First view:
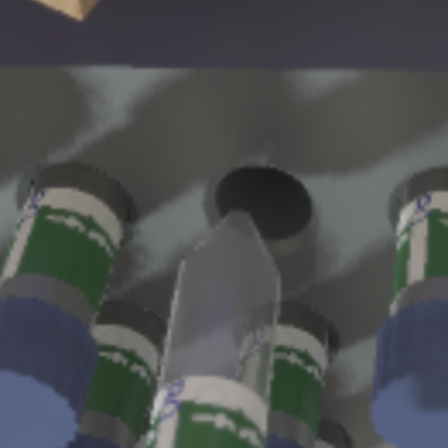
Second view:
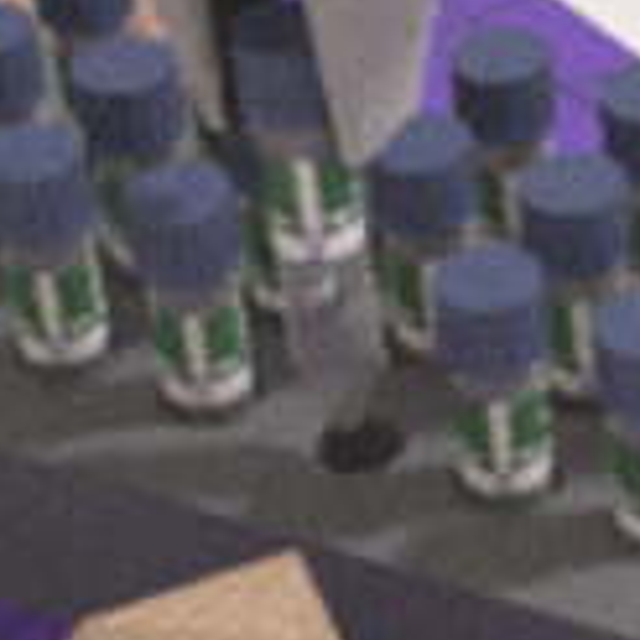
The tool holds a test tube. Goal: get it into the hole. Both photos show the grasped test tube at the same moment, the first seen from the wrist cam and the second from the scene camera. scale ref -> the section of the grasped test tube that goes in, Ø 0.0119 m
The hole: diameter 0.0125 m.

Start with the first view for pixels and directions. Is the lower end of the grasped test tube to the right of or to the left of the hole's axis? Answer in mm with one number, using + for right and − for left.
-2.7
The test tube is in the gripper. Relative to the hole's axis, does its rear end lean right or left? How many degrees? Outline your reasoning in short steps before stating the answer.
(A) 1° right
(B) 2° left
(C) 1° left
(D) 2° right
Tip at (239, 218)
30 mm back along its center line: (212, 405)
If it were straight, that would be at (201, 400)
The difference has a component of 11.8 px right
At about 9.52 px/mm, that's 11.8 / 9.52 = 1.2 mm
Its rear end leans asin(1.2 / 30) = 2° that way, so its tip points left
=> D
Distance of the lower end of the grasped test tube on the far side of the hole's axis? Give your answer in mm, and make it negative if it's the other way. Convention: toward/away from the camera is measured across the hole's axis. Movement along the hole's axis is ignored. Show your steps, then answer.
The first view: tip at (239, 218), hole at (263, 210)
The second view: tip at (347, 422), hole at (356, 438)
Let g be the gap along the axis, d the offset away from the first view's camera, and s the offset to the right in the first view
s ≈ -2.7 mm
In the first view it looks 1.6 mm out along the axis: 0.66 g + 0.75 d + 0.01 s = 1.6
In the second view it looks -1.0 mm across the axis (right is positive): 0.78 d - 0.62 s = -1.0
Solving: g = 6.4 mm, d = -3.4 mm
=> -3.4
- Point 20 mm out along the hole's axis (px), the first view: (242, 320)
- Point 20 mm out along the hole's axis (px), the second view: (341, 324)
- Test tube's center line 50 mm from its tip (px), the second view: (300, 111)
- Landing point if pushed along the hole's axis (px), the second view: (351, 458)
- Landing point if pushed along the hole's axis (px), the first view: (246, 185)
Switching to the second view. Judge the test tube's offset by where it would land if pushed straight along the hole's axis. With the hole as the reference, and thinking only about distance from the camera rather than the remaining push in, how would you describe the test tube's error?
Closer to the camera than the target
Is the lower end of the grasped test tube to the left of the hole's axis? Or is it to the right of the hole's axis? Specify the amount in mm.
Left, 1.0 mm
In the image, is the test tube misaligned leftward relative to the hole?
Yes
